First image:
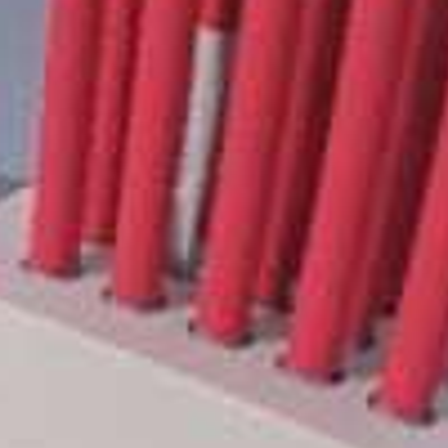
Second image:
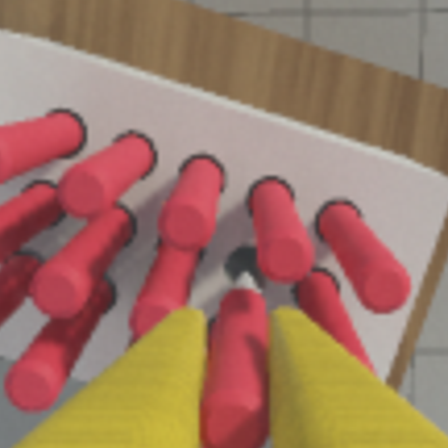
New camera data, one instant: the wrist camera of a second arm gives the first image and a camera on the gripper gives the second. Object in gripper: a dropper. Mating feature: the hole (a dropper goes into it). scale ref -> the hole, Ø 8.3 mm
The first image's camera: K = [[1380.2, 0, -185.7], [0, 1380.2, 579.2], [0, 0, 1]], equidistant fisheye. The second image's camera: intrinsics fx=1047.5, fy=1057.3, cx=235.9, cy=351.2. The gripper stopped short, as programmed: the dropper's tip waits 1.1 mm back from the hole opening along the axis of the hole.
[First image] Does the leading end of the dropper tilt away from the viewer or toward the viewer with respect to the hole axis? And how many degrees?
Away, 2 deg
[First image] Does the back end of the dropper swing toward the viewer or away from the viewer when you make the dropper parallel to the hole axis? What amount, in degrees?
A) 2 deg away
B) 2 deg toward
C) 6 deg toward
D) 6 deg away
A
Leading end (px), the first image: [185, 259]
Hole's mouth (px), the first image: [179, 268]
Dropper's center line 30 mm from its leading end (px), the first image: [221, 41]
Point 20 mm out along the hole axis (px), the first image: [200, 123]
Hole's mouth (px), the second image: [248, 269]
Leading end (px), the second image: [245, 275]
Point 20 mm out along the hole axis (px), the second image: [250, 293]
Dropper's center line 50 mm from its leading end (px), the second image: [240, 337]
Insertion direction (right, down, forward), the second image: [0.00, -0.25, 0.97]
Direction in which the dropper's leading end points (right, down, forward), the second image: [0.02, -0.22, 0.98]
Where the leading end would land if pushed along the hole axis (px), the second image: [245, 273]
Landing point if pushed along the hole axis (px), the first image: [183, 266]
